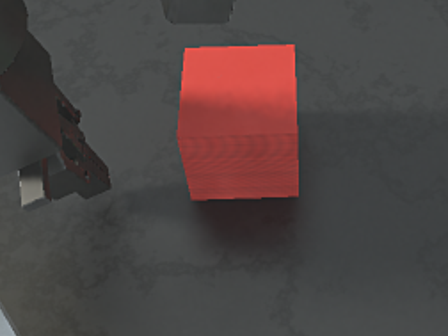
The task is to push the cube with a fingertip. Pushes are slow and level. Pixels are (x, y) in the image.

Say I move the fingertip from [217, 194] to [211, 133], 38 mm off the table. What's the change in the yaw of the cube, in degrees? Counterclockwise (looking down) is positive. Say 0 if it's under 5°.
-21
